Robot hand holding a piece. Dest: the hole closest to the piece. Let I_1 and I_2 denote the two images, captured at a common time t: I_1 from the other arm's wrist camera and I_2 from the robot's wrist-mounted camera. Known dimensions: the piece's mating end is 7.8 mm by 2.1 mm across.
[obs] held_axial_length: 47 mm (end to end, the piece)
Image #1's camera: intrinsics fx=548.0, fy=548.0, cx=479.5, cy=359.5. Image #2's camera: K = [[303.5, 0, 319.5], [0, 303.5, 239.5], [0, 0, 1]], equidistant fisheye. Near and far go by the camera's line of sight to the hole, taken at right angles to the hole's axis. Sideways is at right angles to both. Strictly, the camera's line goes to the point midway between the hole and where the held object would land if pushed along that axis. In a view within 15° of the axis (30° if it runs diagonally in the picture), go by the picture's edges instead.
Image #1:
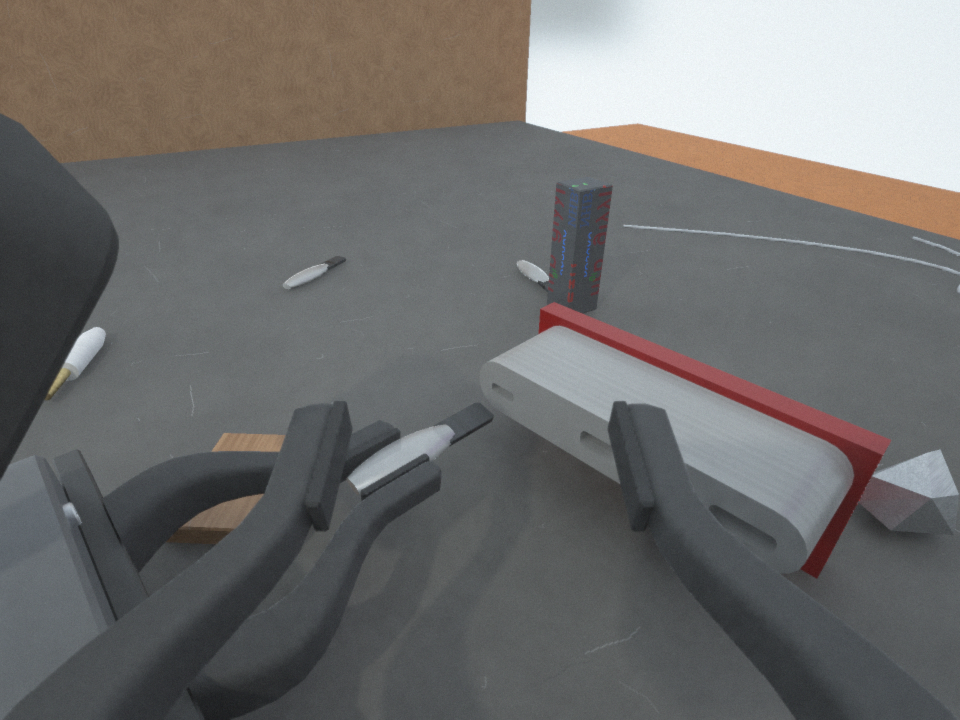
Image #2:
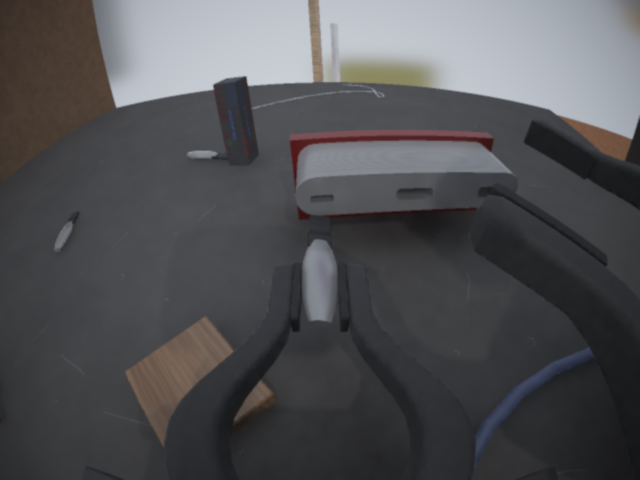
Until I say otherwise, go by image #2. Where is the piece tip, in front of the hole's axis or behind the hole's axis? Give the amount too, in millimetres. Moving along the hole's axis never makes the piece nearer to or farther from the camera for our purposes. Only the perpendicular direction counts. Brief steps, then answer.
Image #2: leading end at (320, 217), hole at (322, 198)
Image #1: leading end at (486, 410), hole at (502, 392)
Let g be the gap along the axis, d the offset away from image #2's camera, and s the offset to the right in image #2
s ≈ -1.3 mm
In image #2 it looks 7.0 mm out along the axis: 0.54 g + 0.84 d + 0.01 s = 7.0
In image #1 it looks 7.1 mm out along the axis: 0.8 g + 0.44 d - 0.41 s = 7.1
Solving: g = 5.6 mm, d = 4.8 mm
=> 4.8 mm behind
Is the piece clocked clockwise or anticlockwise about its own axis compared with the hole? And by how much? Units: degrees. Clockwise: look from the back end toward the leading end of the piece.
12 degrees clockwise
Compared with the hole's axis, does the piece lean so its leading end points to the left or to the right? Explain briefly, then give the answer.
Leading end at (320, 217)
30 mm back along its center line: (320, 277)
If it were straight, that would be at (323, 276)
The difference has a component of 3.5 px to the left
At about 3.33 px/mm, that's 3.5 / 3.33 = 1.1 mm
Its back end leans asin(1.1 / 30) = 2° that way, so its leading end points to the right
=> Right
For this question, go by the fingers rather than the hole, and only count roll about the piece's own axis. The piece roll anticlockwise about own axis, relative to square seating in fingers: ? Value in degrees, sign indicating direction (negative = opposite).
-9
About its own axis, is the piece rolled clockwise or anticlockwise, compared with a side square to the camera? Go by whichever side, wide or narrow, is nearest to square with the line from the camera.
Clockwise
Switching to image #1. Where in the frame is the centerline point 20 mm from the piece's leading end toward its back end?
(434, 439)
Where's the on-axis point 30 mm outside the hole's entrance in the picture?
(426, 437)
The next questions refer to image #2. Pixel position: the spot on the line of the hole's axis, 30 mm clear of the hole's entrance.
(326, 252)
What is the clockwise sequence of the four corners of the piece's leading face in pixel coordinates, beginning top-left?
(311, 214), (329, 216), (328, 220), (310, 218)
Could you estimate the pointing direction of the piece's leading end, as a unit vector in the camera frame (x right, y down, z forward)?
[0.00, -0.65, 0.76]
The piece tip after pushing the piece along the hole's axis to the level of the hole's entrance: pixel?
(319, 208)
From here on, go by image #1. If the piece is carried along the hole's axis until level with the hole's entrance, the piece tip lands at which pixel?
(499, 402)
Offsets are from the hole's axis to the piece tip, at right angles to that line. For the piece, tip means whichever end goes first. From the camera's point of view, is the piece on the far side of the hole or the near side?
The far side
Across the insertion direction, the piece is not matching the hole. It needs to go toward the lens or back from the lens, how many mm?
Toward the lens, 4.3 mm.
